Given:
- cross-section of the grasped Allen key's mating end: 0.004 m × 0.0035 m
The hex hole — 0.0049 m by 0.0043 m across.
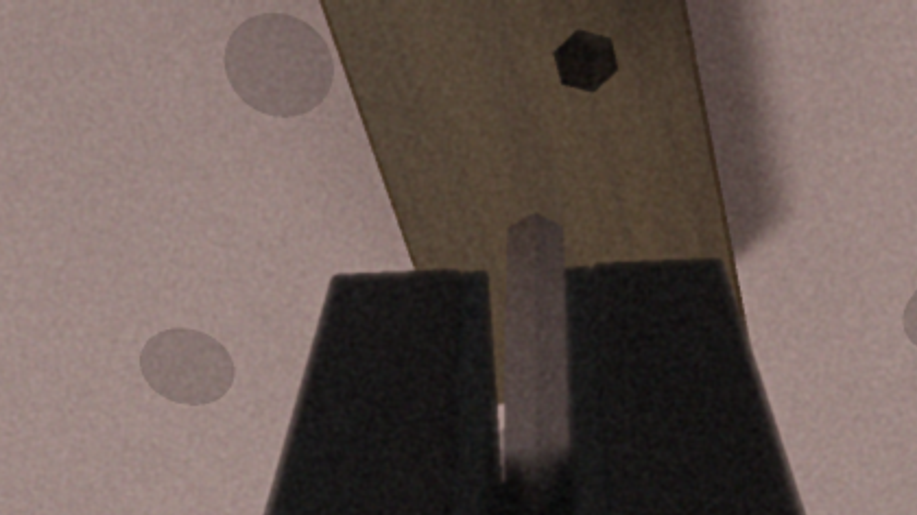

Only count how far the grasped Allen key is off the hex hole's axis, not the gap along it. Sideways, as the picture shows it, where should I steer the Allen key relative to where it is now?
Further right
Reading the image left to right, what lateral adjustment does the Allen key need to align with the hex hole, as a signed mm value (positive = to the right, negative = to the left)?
+3.9 mm
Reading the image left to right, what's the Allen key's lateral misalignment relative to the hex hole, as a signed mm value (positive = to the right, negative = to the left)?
-3.9 mm
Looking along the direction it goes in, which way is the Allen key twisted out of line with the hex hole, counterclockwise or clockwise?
It's twisted 12° clockwise out of line.
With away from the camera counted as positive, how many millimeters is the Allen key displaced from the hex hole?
2.2 mm
